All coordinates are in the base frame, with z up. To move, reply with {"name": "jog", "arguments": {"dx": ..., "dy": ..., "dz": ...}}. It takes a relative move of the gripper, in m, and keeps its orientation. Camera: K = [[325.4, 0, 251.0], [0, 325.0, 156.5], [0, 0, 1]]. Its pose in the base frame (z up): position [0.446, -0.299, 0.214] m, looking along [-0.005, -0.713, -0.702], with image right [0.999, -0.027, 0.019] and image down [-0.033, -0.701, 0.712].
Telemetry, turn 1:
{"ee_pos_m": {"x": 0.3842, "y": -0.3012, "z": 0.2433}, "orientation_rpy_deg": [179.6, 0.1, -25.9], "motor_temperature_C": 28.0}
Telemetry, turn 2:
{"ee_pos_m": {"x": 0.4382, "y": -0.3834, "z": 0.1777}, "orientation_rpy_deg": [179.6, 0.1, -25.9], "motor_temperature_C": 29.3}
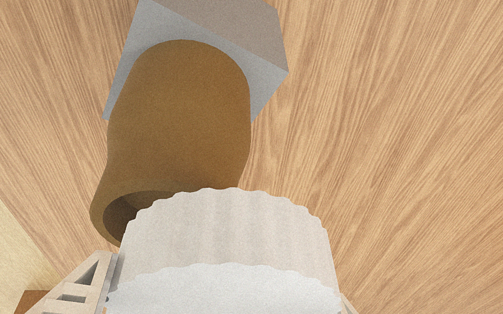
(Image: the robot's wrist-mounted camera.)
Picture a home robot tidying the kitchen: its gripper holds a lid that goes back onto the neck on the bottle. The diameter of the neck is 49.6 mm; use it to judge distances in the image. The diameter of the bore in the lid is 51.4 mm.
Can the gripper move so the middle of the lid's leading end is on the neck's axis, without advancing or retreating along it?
{"name": "jog", "arguments": {"dx": -0.0230, "dy": -0.0116, "dz": 0.0000}}
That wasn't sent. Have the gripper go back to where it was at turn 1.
{"name": "jog", "arguments": {"dx": -0.0540, "dy": 0.0822, "dz": 0.0656}}
